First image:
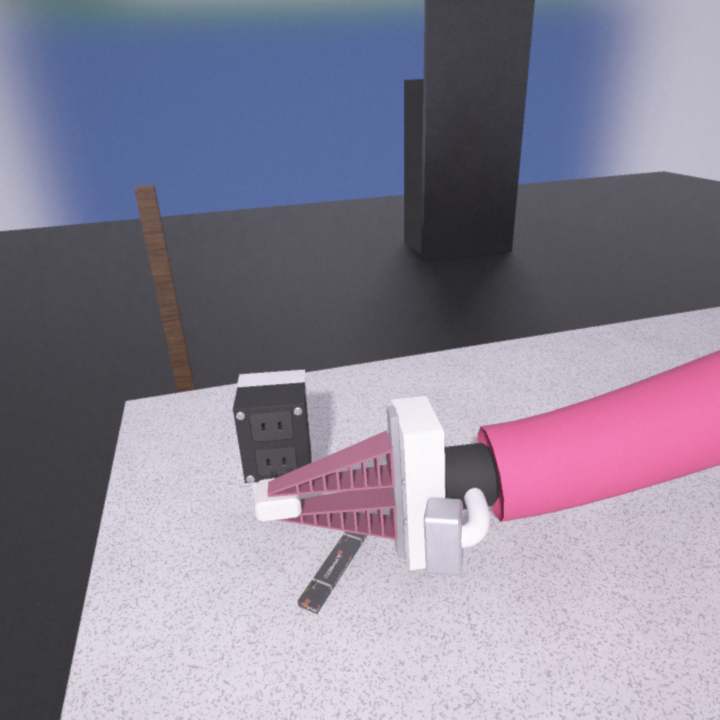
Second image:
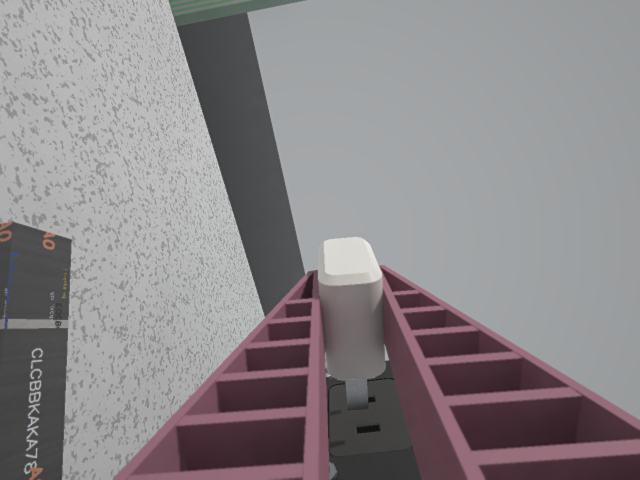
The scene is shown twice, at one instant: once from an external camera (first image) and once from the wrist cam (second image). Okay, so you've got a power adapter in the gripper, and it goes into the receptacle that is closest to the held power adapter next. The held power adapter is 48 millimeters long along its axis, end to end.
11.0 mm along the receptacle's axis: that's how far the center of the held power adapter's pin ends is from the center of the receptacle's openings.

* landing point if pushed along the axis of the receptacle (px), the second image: (360, 421)
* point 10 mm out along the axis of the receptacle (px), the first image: (275, 470)
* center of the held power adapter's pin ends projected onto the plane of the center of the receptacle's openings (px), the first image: (280, 464)

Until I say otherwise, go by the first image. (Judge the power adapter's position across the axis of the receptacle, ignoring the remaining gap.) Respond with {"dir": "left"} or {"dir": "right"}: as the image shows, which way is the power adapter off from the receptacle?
{"dir": "right"}

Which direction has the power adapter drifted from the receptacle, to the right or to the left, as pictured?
It has drifted to the right.
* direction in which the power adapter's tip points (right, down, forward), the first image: [-0.11, -0.38, 0.92]
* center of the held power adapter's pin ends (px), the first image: (280, 472)
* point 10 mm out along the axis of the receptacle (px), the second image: (362, 389)

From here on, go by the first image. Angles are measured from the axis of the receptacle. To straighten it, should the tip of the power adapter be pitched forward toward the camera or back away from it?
The tip should be pitched forward toward the camera.

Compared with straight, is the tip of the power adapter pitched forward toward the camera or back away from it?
The tip is pitched back away from the camera.

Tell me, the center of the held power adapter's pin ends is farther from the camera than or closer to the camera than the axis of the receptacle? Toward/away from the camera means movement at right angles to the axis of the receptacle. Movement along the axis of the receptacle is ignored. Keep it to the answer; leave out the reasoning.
farther
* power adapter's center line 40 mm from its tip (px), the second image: (348, 281)
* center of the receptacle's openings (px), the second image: (365, 413)
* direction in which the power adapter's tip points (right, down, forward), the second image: [0.09, 0.94, 0.32]
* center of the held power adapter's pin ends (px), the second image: (355, 393)
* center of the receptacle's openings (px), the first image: (276, 462)
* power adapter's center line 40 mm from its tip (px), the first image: (278, 504)
